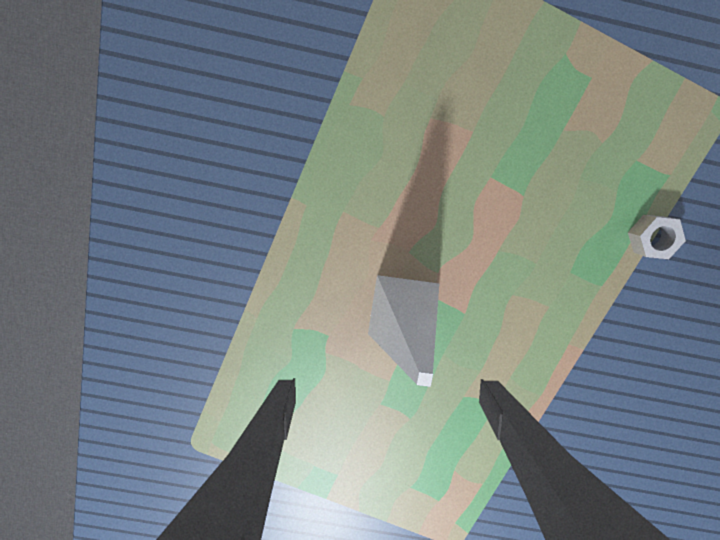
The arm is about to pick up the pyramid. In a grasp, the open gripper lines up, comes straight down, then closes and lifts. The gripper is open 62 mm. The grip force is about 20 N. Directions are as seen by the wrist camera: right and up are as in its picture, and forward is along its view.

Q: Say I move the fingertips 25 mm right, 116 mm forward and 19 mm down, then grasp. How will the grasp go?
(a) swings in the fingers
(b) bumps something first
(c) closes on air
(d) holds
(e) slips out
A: d

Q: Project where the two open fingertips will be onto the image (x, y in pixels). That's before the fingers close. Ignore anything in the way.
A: (364, 368) and (468, 369)
